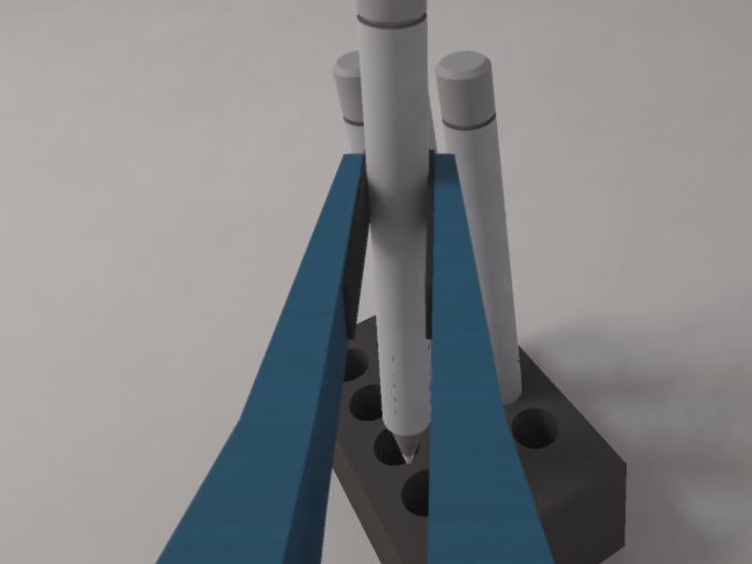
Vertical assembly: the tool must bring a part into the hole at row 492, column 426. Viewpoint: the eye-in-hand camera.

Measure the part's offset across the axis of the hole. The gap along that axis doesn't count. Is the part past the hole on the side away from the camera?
Yes
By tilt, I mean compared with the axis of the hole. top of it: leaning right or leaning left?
right
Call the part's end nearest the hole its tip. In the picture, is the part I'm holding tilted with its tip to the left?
Yes
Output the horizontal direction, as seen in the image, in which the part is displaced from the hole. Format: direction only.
left
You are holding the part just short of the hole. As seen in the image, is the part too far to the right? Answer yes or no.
No
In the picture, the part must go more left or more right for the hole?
More right
